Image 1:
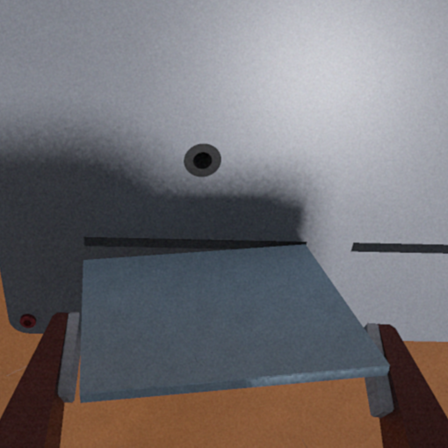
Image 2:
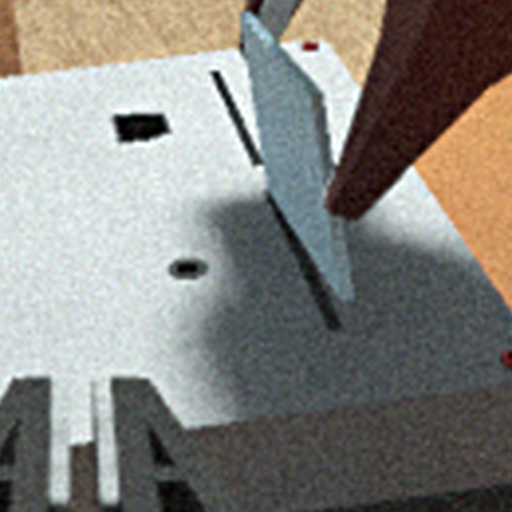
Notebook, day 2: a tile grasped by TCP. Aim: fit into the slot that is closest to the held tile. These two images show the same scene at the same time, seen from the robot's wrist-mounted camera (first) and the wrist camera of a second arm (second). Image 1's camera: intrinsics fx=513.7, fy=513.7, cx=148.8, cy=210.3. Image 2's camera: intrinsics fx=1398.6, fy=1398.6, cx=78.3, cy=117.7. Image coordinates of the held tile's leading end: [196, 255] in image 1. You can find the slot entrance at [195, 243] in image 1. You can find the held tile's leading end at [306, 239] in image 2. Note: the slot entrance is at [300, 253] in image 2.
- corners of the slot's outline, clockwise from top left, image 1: [83, 236], [307, 241], [304, 250], [84, 246]

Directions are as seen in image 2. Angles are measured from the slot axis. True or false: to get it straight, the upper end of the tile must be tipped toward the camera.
True

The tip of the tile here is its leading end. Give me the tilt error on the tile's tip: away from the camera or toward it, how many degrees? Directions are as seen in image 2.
Toward the camera, 4°
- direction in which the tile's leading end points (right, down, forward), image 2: [0.20, 0.92, 0.35]
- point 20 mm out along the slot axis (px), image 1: [201, 299]
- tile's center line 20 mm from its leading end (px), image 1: [212, 307]
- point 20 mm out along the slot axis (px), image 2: [298, 166]

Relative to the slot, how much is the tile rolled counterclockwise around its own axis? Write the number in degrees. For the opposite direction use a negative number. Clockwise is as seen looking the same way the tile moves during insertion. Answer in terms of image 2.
2

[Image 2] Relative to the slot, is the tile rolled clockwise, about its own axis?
no
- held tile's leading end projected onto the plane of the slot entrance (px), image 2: [307, 252]
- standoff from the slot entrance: 3.0 mm
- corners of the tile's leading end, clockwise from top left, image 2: [267, 190], [277, 187], [353, 298], [341, 302]
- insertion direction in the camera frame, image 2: [0.09, 0.90, 0.43]
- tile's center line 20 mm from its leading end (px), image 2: [292, 149]
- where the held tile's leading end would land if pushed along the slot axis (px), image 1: [195, 248]

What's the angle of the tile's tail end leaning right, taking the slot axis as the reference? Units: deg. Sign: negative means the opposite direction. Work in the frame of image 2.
-7

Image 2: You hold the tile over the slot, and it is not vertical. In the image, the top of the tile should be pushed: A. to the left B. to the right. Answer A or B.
B

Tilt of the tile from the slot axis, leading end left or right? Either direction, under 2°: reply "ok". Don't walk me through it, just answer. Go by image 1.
left

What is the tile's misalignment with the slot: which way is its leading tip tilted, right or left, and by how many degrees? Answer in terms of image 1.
Left, 6 degrees

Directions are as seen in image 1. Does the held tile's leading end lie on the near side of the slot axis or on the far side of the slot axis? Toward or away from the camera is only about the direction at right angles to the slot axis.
far side

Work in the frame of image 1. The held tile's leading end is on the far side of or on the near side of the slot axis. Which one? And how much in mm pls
far side, 1.4 mm
